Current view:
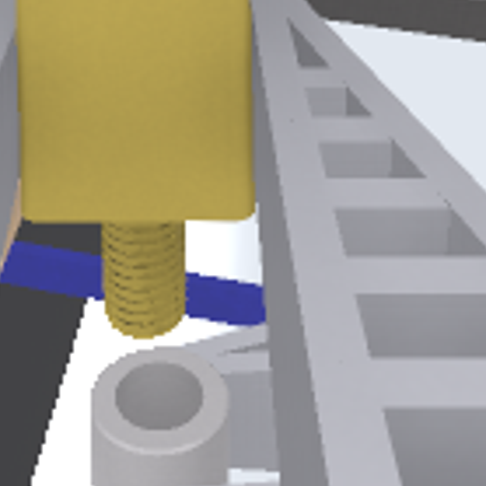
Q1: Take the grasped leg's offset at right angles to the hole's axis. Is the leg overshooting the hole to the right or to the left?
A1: left

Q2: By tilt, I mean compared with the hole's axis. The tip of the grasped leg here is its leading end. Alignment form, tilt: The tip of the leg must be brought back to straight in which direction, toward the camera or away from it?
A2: The tip must be brought back 2° toward the camera.

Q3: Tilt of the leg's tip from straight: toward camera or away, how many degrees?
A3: Away, 2°
